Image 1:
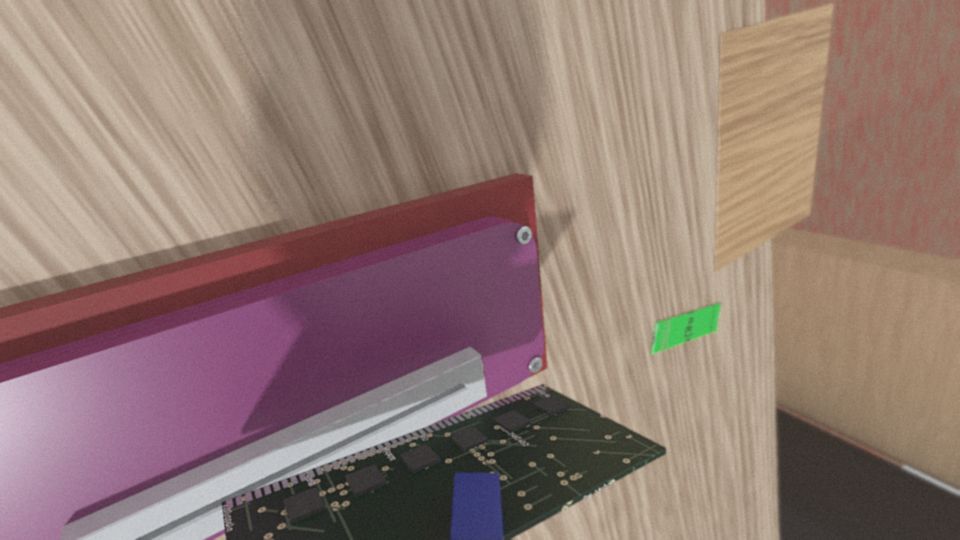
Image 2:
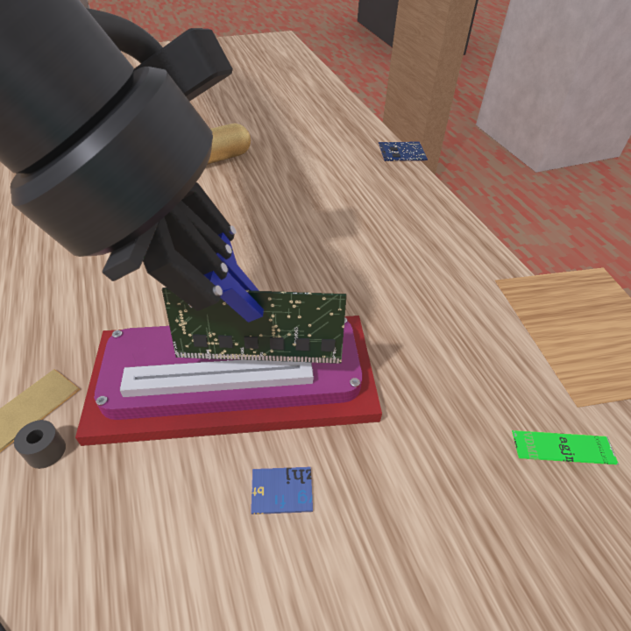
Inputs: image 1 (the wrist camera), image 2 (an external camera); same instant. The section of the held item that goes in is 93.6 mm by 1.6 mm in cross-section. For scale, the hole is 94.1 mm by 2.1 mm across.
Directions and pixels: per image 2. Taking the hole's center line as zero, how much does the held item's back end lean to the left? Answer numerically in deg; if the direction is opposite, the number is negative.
-2
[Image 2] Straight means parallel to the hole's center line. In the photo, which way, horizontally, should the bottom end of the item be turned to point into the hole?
Right
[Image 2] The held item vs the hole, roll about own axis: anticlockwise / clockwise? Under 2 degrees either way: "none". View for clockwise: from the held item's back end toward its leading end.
clockwise
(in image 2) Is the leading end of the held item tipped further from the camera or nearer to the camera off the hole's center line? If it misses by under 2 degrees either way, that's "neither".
nearer
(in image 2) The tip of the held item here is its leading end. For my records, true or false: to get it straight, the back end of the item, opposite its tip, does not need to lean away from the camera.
True
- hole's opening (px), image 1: (318, 456)
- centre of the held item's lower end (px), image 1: (410, 434)
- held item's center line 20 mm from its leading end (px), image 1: (443, 469)
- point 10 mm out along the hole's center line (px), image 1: (328, 479)
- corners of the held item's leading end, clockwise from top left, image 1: (232, 497), (536, 385), (537, 390), (233, 503)
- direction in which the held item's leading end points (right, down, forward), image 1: [-0.52, -0.13, 0.85]
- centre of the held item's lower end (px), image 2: (258, 359)
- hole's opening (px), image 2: (218, 371)
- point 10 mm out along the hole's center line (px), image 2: (216, 361)
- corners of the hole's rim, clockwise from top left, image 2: (138, 375), (296, 365), (296, 367), (137, 378)
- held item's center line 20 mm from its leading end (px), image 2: (256, 332)
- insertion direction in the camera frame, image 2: [-0.03, 0.69, 0.73]
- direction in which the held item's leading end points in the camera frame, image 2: [-0.02, 0.79, 0.62]
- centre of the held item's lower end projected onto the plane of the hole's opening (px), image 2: (259, 369)
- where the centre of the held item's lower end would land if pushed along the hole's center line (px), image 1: (397, 418)
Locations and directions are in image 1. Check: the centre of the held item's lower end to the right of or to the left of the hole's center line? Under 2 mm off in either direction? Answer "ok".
right
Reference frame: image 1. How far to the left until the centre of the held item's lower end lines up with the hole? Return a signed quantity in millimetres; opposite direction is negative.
23
